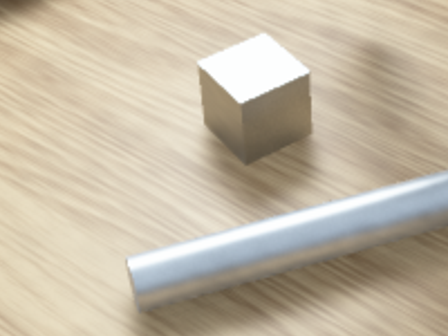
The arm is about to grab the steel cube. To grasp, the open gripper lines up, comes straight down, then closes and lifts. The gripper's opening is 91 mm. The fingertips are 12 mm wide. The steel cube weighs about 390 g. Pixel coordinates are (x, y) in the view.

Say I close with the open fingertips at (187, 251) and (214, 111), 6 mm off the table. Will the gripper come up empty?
Yes
